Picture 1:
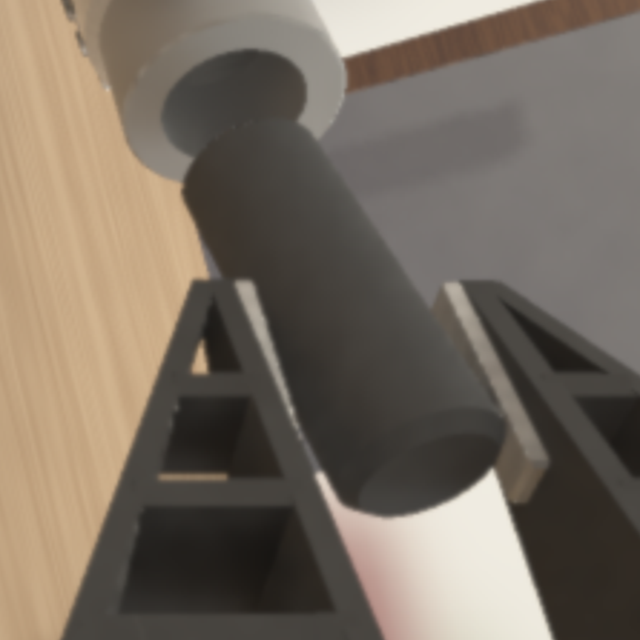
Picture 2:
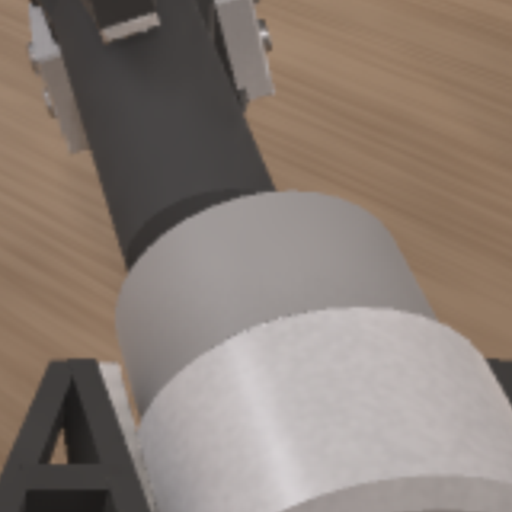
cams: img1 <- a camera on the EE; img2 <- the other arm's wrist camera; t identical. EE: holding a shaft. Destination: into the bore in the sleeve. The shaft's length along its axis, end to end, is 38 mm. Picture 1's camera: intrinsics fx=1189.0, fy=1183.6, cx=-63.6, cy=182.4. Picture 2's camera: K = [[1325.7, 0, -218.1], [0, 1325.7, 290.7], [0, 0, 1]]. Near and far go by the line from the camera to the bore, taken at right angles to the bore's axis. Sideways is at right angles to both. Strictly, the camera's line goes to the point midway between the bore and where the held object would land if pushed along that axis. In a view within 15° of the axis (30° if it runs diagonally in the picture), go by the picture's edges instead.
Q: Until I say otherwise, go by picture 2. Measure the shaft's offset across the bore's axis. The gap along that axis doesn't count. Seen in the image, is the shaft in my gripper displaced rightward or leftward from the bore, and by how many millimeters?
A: Leftward, 2.2 mm
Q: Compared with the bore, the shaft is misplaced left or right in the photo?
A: Left
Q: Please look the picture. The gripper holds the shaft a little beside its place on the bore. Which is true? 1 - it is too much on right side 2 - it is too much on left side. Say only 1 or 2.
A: 2
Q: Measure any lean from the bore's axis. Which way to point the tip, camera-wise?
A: Toward the camera.
